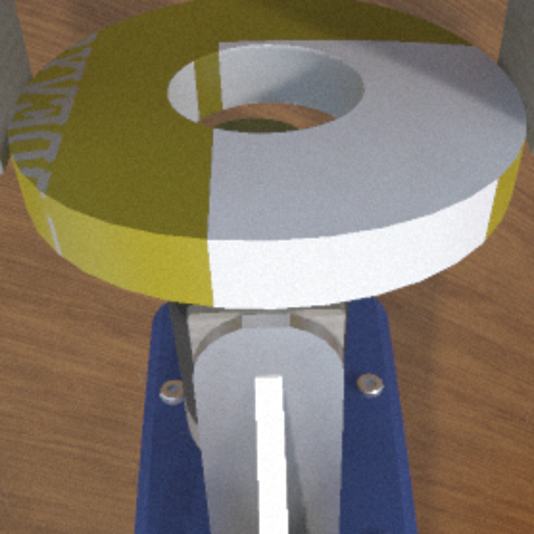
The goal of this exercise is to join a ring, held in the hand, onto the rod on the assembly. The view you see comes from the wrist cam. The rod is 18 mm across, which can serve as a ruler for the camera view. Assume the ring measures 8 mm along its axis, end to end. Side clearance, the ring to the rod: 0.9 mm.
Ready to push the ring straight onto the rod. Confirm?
No. Shift the ring 1.8 mm left and 2.4 mm away from the camera. Then guide it straight on.
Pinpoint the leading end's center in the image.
x=267, y=146
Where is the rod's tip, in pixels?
x=251, y=149
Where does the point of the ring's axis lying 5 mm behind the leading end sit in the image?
x=266, y=107
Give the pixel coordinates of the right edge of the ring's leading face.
x=505, y=150
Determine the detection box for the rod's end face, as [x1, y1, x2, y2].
[188, 118, 314, 184]
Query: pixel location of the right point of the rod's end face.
x=314, y=147
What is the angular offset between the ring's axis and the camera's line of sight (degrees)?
57.2 degrees
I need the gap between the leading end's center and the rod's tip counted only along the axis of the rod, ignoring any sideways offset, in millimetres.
1.8 mm
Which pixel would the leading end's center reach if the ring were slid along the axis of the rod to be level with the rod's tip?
x=268, y=159
